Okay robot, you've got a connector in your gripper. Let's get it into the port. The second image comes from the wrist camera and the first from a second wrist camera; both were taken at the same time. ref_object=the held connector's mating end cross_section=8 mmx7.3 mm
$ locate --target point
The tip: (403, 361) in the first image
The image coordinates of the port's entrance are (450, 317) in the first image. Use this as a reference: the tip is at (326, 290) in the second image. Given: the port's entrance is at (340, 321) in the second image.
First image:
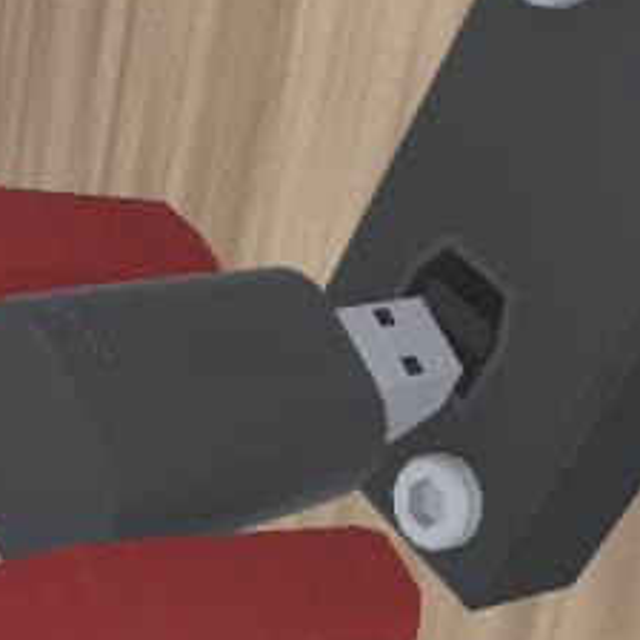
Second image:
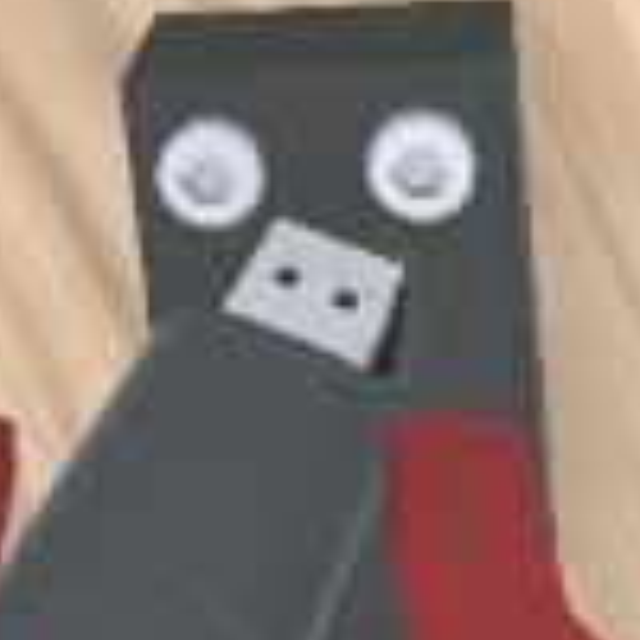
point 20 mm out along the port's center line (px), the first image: (230, 329)
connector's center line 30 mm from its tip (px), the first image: (100, 425)
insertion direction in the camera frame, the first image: [0.75, -0.08, 0.66]
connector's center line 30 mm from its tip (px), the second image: (155, 616)
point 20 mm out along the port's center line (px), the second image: (301, 502)
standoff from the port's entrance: 3 mm
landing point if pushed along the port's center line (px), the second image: (331, 270)
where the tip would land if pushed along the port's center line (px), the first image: (429, 359)

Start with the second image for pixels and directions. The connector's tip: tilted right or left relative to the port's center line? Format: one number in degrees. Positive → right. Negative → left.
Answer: +8.0

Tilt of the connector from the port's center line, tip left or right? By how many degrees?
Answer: right, 8.0 degrees

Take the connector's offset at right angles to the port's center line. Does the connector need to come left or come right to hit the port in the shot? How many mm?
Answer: Right, 1 mm

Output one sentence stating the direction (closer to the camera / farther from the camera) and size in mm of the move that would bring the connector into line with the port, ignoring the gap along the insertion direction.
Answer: Move it 3 mm farther from the camera.

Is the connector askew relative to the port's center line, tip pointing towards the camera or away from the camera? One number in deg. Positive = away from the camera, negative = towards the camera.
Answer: -5.9

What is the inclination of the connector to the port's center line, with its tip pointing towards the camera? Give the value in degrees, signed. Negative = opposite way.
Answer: +5.9

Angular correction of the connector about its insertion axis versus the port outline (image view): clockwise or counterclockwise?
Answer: counterclockwise

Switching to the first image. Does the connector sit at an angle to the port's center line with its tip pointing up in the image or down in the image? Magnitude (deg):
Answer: up, 3.6 degrees

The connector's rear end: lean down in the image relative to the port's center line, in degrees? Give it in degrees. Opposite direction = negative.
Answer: +3.6
